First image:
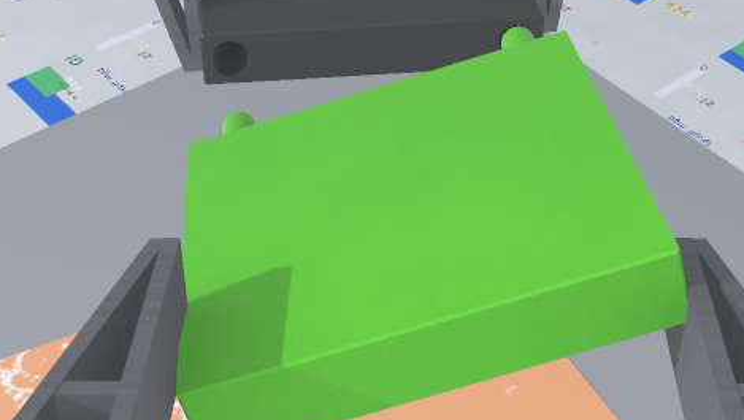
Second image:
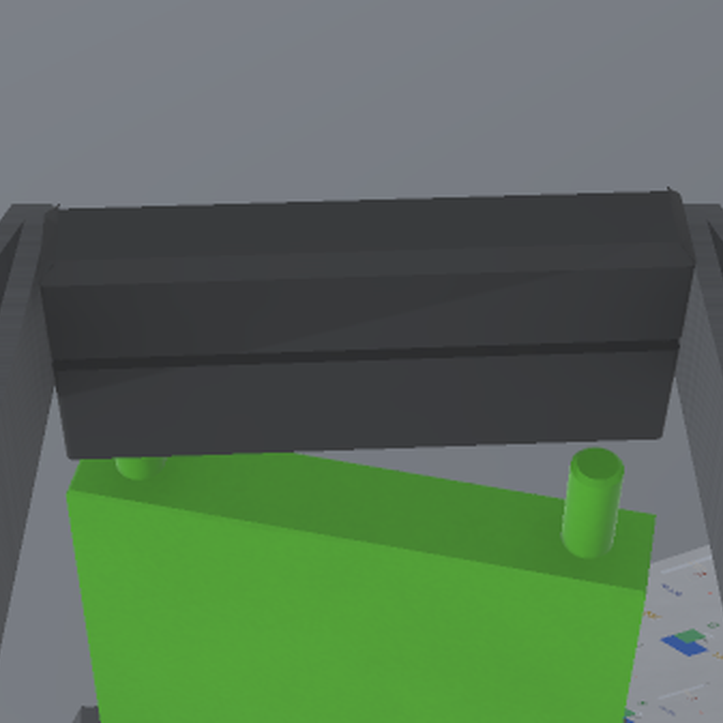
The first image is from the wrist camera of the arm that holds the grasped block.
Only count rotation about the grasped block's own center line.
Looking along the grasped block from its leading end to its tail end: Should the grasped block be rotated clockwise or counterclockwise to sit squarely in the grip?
counterclockwise
